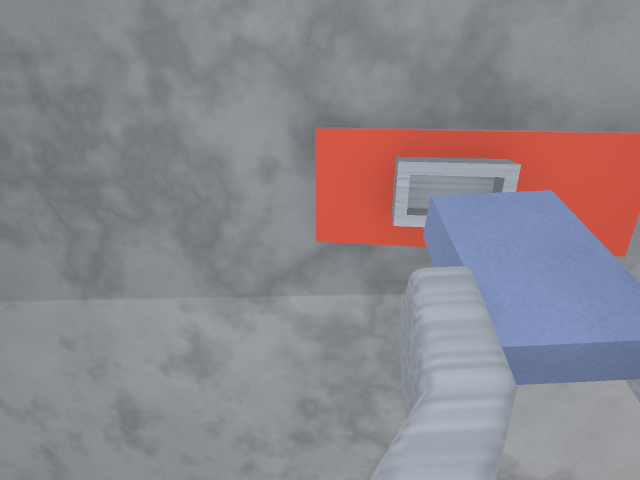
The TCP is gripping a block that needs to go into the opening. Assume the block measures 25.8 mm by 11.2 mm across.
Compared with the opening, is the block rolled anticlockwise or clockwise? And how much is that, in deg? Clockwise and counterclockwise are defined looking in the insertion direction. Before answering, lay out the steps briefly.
Across its leading end, its midline runs from [426, 216] to [541, 211]
Matched to the opening, that would run from [426, 215] to [541, 212]
So it's rolled about 1° anticlockwise
Final answer: 1° anticlockwise

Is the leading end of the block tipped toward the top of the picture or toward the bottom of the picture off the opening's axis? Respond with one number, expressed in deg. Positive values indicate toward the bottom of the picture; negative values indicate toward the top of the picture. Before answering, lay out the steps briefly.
Leading end at [484, 213]
30 mm back along its center line: [554, 326]
If it were straight, that would be at [545, 272]
The difference has a component of 61.7 px toward the bottom of the picture
At about 5.98 px/mm, that's 61.7 / 5.98 = 10.3 mm
Its rear end leans asin(10.3 / 30) = 20° that way, so its leading end points toward the top of the picture
Final answer: -20

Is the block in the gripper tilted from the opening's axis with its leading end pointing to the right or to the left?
Left

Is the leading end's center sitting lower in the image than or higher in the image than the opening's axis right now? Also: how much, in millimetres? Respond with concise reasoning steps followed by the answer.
Leading end at [484, 213], opening at [454, 196]
Gap along the axis ≈ 28.7 mm
Pushed straight in, it lands at [455, 186]
Its miss has a component of 10.2 px toward the top of the picture
Scale that way ≈ 3.32 px/mm
Offset = 10.2 / 3.32 = 3.1 mm
Final answer: 3.1 mm higher

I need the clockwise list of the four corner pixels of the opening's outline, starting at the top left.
[410, 174], [504, 177], [497, 218], [406, 214]

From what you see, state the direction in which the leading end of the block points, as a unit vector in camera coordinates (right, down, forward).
[-0.04, -0.65, 0.76]

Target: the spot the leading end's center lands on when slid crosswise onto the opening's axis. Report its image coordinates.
[481, 226]
